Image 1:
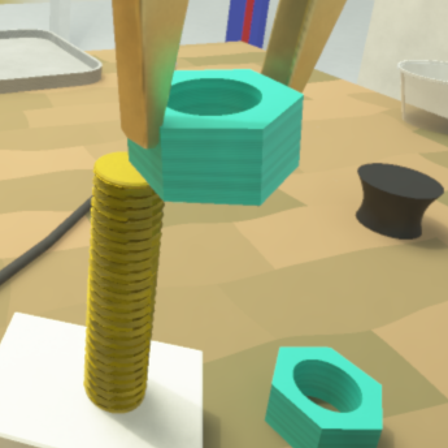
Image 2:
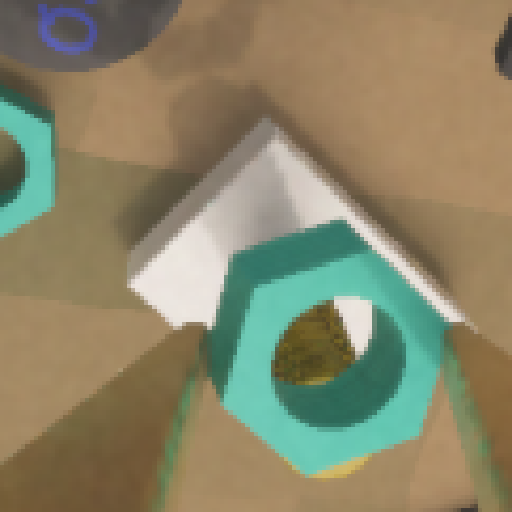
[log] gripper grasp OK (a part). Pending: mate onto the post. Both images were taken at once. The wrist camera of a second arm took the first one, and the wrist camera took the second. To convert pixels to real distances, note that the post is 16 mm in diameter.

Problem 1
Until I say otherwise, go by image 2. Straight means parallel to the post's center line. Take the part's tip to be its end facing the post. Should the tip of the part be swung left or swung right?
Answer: It should be swung right.
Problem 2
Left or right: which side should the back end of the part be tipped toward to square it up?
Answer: Left
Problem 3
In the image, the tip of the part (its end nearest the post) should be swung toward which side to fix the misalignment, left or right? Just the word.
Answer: right
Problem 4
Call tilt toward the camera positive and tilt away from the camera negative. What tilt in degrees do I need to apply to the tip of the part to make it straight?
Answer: -4°
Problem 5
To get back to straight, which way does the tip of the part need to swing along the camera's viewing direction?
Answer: Away from the camera
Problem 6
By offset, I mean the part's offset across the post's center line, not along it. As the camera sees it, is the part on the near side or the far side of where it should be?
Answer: the near side
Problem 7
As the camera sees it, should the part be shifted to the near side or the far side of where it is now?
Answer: the far side
